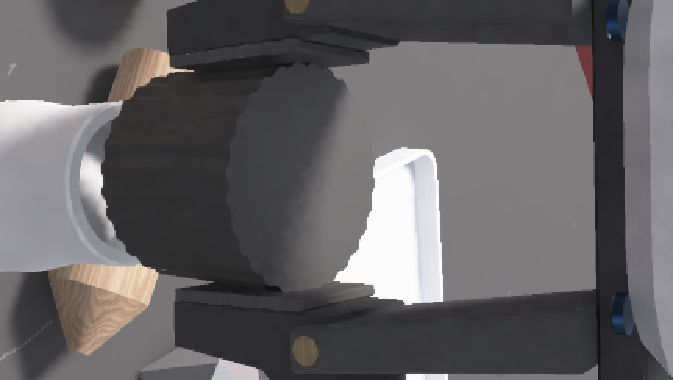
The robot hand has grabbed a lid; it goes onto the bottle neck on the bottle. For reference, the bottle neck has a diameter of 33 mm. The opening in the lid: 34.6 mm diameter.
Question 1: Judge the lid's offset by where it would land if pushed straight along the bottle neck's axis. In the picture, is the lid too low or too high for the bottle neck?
It's too high in the picture.
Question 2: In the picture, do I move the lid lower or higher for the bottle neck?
Move it lower in the picture.
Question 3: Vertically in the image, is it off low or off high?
High
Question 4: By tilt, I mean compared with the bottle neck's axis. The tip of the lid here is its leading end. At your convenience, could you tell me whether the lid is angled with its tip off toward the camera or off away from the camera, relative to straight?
Away
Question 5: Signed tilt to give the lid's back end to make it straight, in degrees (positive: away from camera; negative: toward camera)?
+5°
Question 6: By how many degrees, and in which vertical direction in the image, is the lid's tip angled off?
3° up
